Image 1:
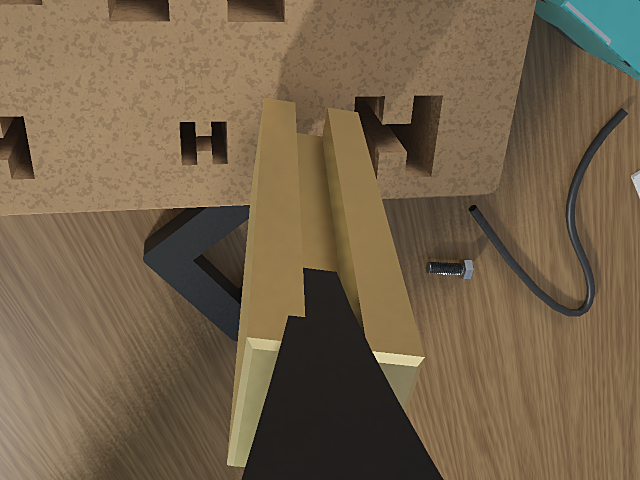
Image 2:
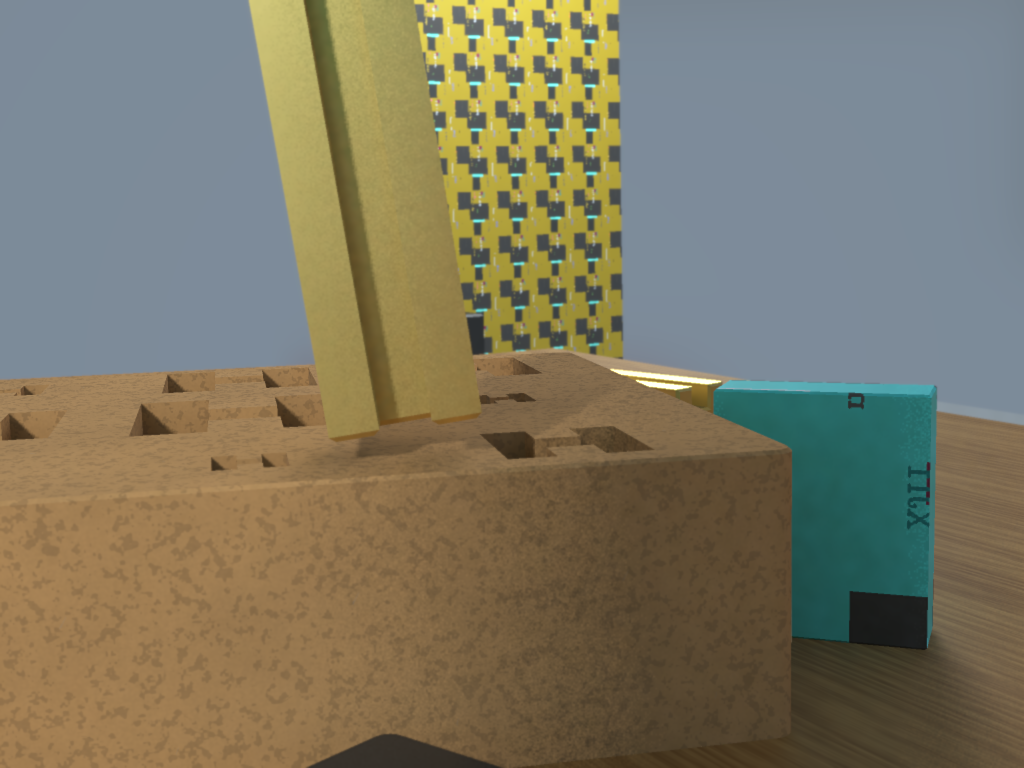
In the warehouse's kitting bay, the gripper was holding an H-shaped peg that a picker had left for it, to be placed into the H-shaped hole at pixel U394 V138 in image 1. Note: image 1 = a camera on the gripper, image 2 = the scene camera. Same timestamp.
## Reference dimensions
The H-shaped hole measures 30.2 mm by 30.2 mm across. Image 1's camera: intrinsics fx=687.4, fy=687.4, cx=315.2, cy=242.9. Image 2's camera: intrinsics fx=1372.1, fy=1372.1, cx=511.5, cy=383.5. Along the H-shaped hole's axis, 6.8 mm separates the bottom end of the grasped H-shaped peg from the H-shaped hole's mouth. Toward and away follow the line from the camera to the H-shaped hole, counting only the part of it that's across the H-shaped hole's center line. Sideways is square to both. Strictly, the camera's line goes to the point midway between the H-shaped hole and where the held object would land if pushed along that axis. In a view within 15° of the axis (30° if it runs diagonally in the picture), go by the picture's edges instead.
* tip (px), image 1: [303, 147]
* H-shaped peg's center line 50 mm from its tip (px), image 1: [308, 221]
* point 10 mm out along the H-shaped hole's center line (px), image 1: [403, 150]
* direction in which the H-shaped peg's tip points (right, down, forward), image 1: [-0.04, -0.51, 0.86]
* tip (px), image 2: [406, 418]
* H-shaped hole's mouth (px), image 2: [563, 441]
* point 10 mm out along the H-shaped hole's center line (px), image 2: [562, 394]
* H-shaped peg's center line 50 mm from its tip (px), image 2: [363, 172]
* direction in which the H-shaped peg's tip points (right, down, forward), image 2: [0.16, 0.98, 0.16]
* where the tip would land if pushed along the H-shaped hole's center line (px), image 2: [407, 450]
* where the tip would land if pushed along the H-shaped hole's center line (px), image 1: [300, 139]

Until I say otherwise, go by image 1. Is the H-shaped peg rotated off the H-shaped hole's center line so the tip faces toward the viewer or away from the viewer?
away

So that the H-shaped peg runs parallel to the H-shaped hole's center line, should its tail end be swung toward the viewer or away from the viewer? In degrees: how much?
away, 4.3 degrees

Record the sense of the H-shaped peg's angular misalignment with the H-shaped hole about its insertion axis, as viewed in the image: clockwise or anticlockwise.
clockwise

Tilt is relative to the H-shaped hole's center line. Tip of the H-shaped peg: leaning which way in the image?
Right

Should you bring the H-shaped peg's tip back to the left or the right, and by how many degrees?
The left, 6.4°

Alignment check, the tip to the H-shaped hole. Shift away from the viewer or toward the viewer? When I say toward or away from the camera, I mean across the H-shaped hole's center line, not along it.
away

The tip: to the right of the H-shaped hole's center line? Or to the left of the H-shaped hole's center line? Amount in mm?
left, 28 mm

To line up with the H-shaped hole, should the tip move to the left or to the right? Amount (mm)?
right, 28 mm

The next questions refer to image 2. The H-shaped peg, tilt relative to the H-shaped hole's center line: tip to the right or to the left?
right

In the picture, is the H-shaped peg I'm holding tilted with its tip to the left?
No

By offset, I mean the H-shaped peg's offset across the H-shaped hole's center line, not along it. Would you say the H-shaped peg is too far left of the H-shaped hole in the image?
Yes

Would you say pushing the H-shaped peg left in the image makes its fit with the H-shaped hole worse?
Yes
